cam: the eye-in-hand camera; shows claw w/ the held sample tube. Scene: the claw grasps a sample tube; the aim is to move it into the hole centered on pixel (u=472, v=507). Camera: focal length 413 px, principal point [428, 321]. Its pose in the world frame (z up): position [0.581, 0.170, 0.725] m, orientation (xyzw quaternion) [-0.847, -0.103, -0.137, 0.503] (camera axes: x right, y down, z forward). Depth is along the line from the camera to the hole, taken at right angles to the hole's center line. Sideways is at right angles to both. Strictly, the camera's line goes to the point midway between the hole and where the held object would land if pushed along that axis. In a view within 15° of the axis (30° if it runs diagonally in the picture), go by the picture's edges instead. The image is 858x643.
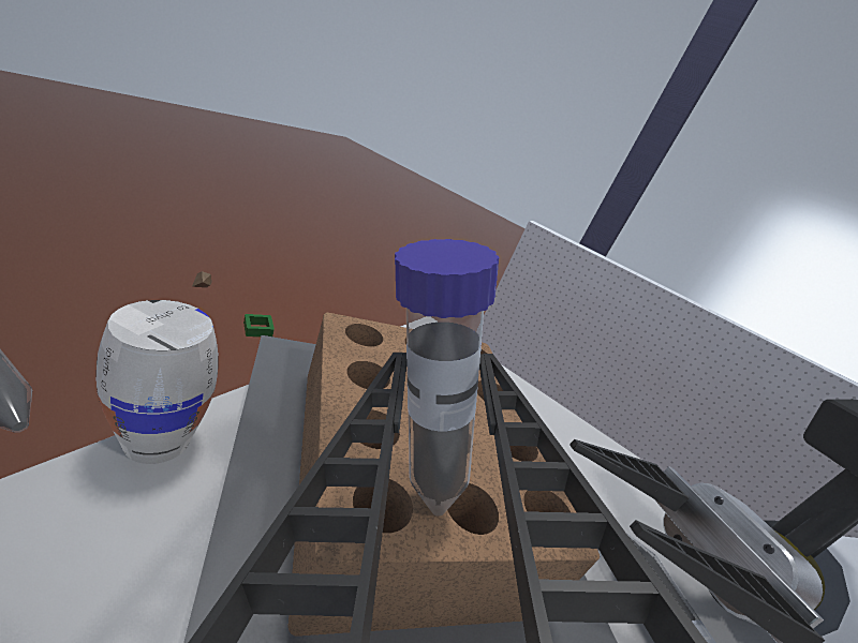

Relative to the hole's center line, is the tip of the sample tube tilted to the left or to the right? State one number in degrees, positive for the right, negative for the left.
17
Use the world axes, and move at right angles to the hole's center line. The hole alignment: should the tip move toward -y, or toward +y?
+y
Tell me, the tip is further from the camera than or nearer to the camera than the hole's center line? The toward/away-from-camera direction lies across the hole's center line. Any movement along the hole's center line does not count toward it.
nearer
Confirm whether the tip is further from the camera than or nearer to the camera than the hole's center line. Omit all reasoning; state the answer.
nearer
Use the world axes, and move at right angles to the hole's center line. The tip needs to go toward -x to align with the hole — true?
no
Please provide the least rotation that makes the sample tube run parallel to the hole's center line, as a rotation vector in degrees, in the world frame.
[-1, 19, 0]
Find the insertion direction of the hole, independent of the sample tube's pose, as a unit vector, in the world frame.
[0.00, 0.00, -1.00]
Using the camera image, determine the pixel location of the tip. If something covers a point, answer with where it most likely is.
[438, 509]
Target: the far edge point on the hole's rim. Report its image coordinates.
[482, 488]
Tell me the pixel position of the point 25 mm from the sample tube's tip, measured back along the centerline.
[439, 474]
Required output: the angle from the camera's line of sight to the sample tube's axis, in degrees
37
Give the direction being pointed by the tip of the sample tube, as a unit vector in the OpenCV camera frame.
[-0.01, 0.87, 0.48]
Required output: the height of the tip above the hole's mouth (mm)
1
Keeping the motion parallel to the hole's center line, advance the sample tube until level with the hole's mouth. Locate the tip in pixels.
[437, 511]
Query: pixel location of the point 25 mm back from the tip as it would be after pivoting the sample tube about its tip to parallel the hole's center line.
[457, 476]
